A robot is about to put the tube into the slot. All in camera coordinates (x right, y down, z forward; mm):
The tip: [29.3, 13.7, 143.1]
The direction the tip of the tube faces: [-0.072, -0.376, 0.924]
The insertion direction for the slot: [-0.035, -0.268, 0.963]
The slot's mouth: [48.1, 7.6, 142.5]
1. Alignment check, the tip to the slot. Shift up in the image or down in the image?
up
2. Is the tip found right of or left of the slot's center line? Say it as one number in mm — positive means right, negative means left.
-18.8
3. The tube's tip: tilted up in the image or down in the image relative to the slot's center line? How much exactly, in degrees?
7° up
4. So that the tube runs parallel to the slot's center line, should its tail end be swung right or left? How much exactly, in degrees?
2° left
